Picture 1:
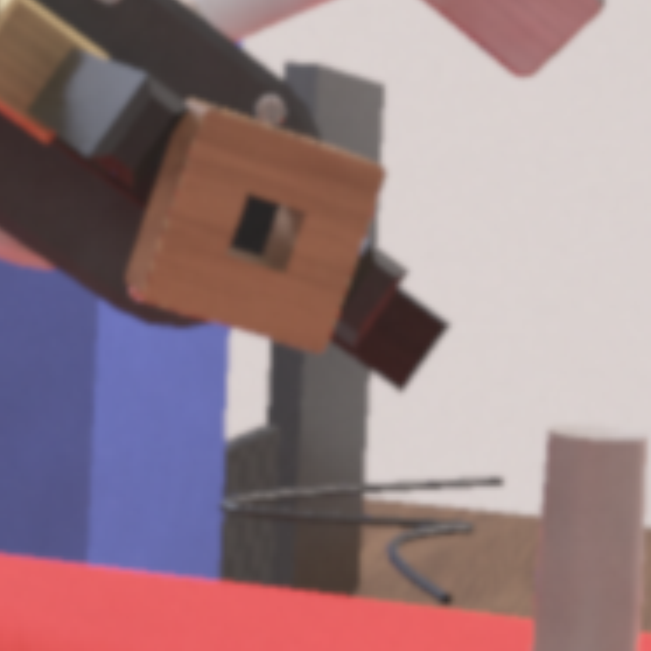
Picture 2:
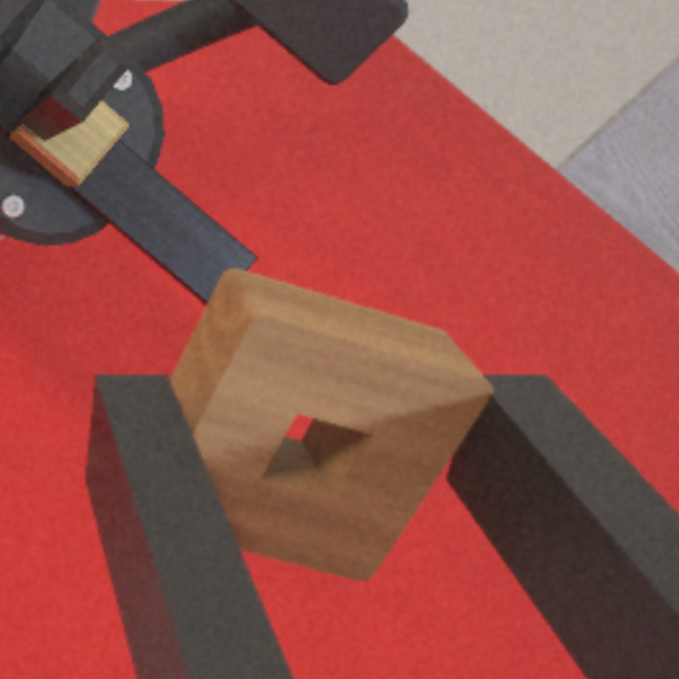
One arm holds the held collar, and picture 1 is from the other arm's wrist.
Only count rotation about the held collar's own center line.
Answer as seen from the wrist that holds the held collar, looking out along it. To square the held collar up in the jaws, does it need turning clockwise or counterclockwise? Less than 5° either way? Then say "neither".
counterclockwise
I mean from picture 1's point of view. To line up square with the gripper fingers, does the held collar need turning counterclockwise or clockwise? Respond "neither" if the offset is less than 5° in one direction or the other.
clockwise
